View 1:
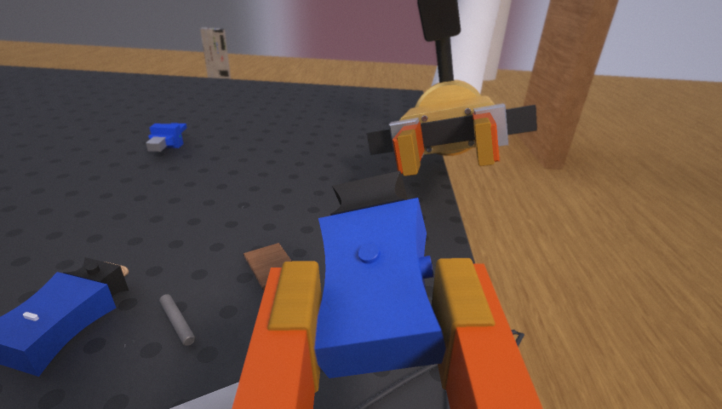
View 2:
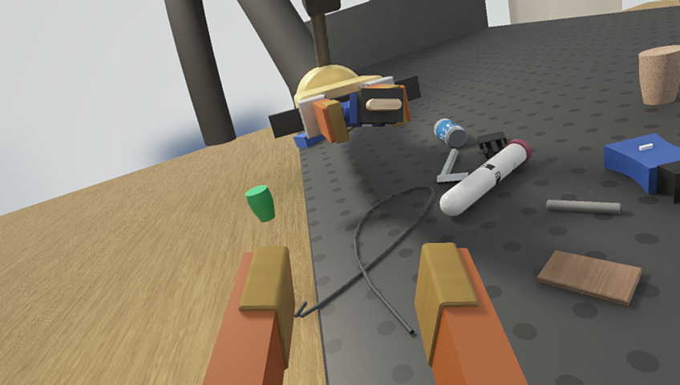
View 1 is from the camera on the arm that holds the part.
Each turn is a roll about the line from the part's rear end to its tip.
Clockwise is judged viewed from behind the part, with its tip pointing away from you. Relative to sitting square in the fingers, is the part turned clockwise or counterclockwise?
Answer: Counterclockwise
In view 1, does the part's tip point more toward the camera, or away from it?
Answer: Away
